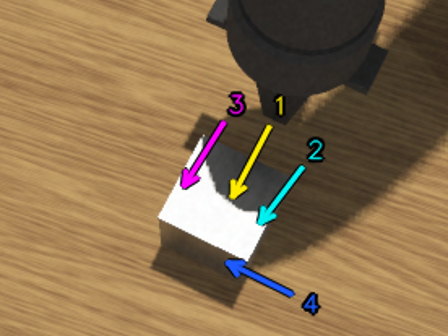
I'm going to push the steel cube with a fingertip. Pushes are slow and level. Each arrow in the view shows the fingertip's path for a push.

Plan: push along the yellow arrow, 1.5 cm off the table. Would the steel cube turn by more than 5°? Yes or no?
No
